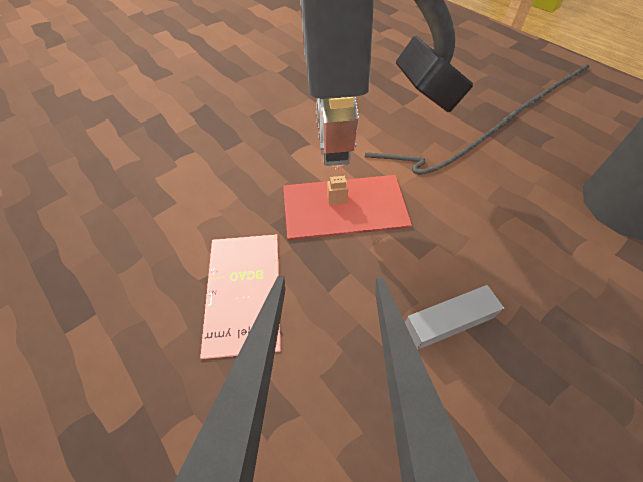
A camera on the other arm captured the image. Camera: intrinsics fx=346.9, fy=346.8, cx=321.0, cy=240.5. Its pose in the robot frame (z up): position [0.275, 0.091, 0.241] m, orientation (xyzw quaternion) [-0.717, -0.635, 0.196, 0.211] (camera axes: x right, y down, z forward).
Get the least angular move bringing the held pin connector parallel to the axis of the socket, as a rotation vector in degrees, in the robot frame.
[-7, -4, 0]

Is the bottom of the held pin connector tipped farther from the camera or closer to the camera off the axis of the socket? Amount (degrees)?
Unclear from this view: probably between 0° and 46° farther. A closer look or another angle would help.

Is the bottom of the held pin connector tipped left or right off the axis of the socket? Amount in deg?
Can't tell exactly from this view: somewhere between 9° left and 28° right. A closer look or another angle would help.

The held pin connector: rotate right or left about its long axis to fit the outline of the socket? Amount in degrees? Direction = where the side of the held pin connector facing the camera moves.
Hard to tell from this view: somewhere between 13° left and 30° right. I'd look again from closer, or from another side.

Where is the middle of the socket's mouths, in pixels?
(337, 179)

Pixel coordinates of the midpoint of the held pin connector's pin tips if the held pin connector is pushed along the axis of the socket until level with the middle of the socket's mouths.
(337, 179)

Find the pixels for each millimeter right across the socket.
1.2

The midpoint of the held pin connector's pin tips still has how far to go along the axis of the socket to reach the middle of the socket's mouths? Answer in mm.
11.4 mm

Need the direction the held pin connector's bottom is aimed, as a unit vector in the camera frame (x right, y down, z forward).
[0.12, 0.47, 0.87]

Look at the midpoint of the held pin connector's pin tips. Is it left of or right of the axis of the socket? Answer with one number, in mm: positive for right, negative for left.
0.1

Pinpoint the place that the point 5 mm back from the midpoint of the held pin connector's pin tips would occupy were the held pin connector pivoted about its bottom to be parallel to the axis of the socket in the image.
(338, 164)

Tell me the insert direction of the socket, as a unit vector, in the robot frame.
[0.00, 0.00, -1.00]

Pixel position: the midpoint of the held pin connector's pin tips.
(338, 169)

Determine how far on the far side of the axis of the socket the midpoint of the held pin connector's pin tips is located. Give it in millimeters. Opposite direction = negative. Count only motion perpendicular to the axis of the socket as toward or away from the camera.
0.0

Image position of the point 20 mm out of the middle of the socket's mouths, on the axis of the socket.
(338, 161)
